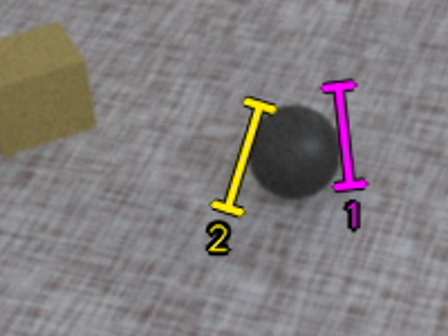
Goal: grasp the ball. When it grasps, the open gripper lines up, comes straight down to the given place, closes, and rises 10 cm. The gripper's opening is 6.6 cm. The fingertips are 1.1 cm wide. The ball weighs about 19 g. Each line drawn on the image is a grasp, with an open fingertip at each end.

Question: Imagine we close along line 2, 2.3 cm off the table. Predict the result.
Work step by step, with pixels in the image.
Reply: Open fingertips: (227, 208) and (259, 105)
Way in: clear.
The fingers overlap it by 1.0 cm from their tips.
They only catch its edge, so the first finger pushes it aside.
Answer: A finger catches its edge, and pushes it aside.
